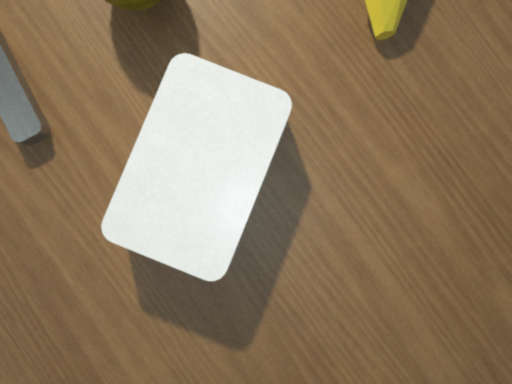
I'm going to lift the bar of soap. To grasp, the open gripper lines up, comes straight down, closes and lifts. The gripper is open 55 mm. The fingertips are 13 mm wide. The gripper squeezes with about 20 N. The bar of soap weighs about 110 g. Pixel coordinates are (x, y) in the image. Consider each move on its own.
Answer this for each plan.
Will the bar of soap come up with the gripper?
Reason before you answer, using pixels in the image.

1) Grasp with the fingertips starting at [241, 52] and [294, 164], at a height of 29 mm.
Way in: clear.
Between the pads: nothing. They close 3 mm short of it.
Answer: No

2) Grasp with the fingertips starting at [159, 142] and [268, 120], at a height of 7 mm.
Way in: a finger hits the bar of soap at [272, 123].
Answer: No
